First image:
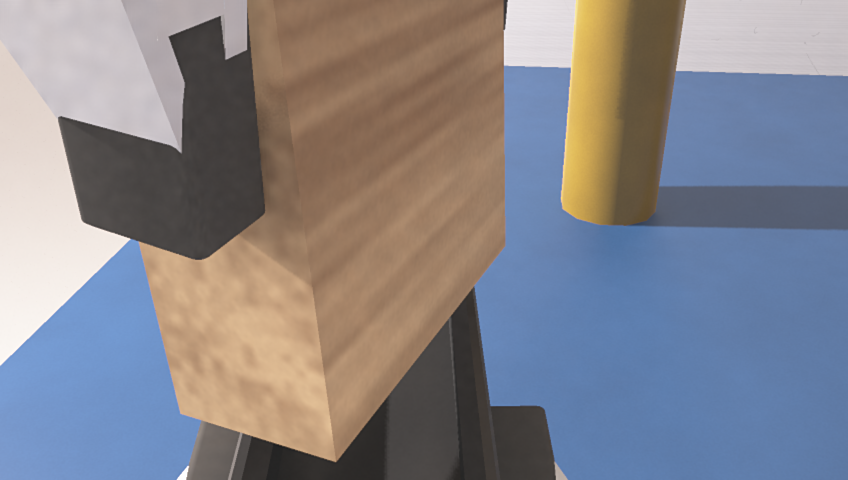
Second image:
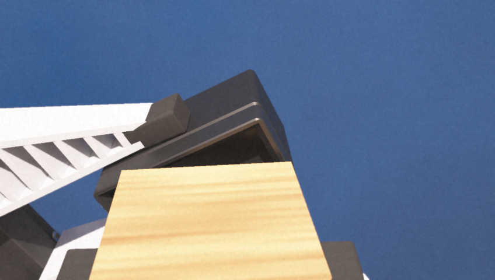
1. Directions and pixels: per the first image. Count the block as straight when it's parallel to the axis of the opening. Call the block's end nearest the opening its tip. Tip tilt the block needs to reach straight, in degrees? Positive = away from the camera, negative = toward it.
+4°
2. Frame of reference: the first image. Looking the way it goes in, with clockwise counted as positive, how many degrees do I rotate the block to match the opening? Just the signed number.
-26
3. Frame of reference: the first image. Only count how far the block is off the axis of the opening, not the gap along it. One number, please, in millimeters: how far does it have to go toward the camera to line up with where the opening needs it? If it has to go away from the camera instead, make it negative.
+4 mm
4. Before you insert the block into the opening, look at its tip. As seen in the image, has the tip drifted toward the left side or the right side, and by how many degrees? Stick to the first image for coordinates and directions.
The right side, 3 degrees
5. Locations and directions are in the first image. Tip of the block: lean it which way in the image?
Left
